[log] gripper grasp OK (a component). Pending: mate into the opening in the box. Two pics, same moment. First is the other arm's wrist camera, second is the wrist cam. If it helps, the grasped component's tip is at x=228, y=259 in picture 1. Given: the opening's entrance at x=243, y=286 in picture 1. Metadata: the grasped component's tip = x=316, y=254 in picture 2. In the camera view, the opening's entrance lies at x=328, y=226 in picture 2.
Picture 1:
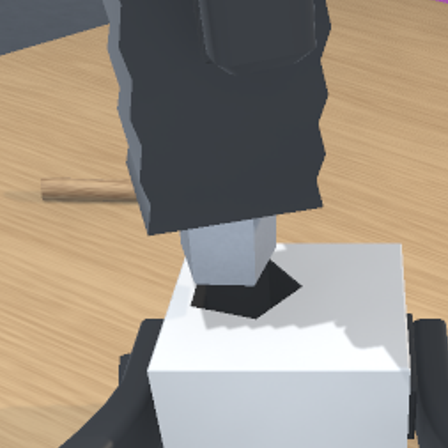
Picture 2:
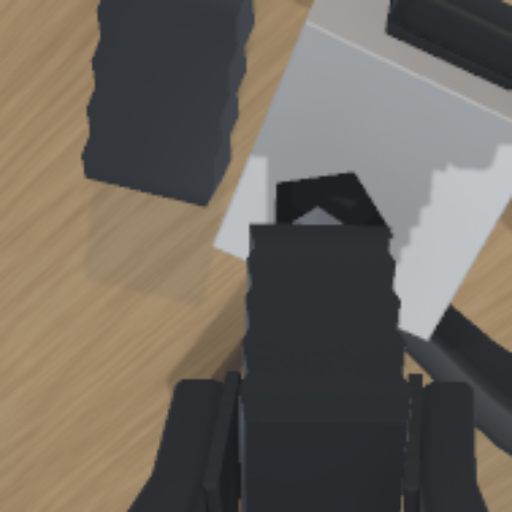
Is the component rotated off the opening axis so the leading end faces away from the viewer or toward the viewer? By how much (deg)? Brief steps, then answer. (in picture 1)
If it were straight, the component would be seen about 59° from end-on
It's seen about 50° from end-on
Its rear end leans 59 - 50 = 9° toward the viewer, so its leading end points away from the viewer
Answer: 9° away
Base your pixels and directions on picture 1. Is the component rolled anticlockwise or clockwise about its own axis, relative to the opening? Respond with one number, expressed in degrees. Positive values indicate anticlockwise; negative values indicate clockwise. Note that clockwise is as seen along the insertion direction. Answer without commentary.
21
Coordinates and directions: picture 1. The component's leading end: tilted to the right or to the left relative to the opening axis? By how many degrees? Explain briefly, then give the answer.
Leading end at x=228, y=259
30 mm back along its center line: x=217, y=98
If it were straight, that would be at x=206, y=84
The difference has a component of 9.3 px to the right
At about 6.95 px/mm, that's 9.3 / 6.95 = 1.3 mm
Its rear end leans asin(1.3 / 30) = 2° that way, so its leading end points to the left
Answer: 2° left
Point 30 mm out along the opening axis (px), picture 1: x=225, y=120
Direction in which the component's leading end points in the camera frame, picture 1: [-0.07, 0.68, 0.73]
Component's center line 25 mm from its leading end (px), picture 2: x=319, y=347
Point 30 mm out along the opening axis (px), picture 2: x=296, y=334
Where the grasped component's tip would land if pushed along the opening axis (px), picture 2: x=322, y=236
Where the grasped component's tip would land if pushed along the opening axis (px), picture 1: x=231, y=286
